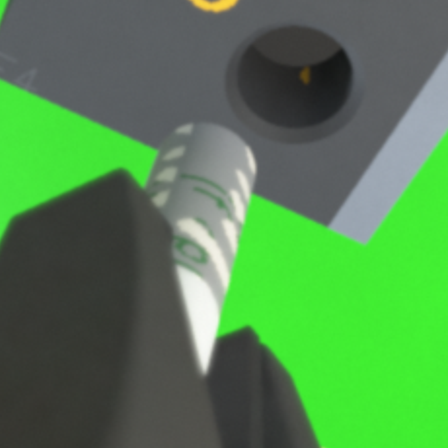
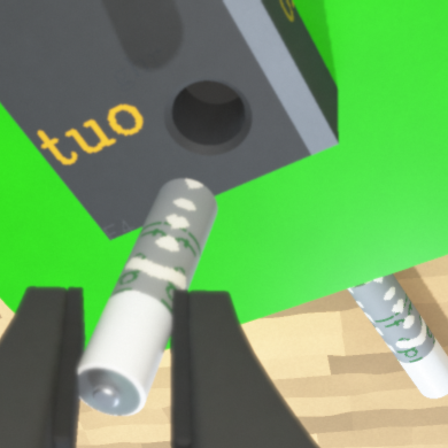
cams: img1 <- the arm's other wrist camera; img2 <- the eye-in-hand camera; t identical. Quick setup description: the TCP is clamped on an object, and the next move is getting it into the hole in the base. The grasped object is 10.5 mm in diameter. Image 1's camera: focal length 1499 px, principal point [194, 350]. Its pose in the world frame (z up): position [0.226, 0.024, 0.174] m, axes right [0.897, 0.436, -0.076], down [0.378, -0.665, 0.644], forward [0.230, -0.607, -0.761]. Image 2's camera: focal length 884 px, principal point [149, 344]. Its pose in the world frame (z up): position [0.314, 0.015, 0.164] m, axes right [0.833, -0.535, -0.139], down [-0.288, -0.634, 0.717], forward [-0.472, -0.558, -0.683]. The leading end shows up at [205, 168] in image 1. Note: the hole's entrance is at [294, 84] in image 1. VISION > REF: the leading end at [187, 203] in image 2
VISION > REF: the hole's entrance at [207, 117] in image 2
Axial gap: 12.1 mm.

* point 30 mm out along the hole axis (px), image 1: [286, 248]
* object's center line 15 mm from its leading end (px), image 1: [183, 237]
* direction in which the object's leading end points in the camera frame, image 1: [0.15, -0.54, 0.83]
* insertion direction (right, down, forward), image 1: [0.08, -0.64, 0.76]
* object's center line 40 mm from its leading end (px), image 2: [116, 371]
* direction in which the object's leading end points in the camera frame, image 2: [0.28, -0.69, 0.66]
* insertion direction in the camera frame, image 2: [0.14, -0.72, 0.68]
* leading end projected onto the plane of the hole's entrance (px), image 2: [195, 162]
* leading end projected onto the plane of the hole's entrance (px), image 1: [213, 107]

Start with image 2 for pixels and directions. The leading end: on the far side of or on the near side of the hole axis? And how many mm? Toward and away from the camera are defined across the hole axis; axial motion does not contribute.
far side, 9 mm

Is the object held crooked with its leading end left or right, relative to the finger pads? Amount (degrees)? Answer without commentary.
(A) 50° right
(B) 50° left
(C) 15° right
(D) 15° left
C
